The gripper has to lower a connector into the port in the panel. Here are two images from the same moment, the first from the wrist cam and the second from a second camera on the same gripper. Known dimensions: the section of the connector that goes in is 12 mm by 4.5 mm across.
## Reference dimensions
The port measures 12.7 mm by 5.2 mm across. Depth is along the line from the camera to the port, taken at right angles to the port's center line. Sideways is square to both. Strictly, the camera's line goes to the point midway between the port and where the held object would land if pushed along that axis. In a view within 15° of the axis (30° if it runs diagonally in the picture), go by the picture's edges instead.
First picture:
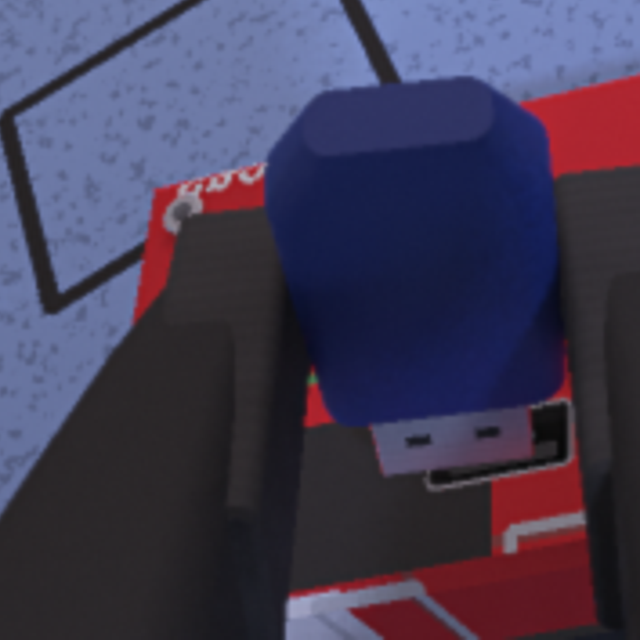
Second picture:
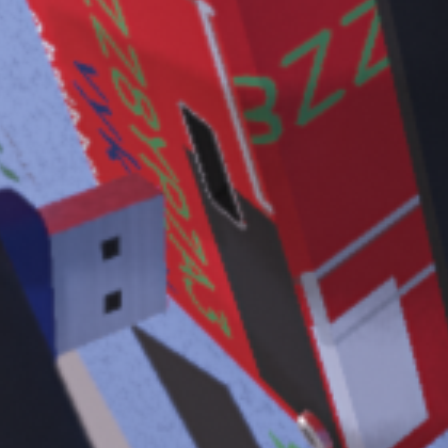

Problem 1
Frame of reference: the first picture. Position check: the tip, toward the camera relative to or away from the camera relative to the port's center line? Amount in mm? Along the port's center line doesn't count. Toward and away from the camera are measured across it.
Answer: toward, 2.5 mm
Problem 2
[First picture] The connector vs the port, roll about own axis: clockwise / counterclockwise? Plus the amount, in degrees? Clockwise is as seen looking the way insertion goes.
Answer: counterclockwise, 4°
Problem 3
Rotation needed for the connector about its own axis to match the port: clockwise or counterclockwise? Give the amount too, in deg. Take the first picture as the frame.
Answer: clockwise, 4°
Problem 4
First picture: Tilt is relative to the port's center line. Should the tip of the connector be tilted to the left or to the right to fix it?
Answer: The tip should be tilted to the right.
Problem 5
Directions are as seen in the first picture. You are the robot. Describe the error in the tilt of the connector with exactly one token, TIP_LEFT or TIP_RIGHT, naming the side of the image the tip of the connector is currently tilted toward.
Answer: TIP_LEFT
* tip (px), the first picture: (457, 439)
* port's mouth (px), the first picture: (499, 444)
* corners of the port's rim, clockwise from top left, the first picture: (431, 428), (569, 400), (570, 461), (429, 488)
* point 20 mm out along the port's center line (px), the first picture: (402, 341)
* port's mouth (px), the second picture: (212, 165)
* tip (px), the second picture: (153, 240)
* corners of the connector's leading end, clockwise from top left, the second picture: (137, 169), (166, 192), (169, 311), (140, 286)
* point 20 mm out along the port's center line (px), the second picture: (29, 292)
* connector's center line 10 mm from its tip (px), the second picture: (54, 279)
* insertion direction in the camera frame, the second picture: [0.81, -0.49, 0.33]
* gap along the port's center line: 9.0 mm
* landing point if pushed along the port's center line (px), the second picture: (233, 183)
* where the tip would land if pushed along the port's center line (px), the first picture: (499, 482)
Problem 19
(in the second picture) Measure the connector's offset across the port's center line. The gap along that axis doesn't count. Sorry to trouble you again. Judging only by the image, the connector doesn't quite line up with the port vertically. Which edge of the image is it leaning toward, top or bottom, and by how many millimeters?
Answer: Bottom, 2.4 mm
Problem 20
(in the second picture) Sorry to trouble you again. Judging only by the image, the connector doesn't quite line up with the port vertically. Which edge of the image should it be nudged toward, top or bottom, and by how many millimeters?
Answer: Top, 2.4 mm
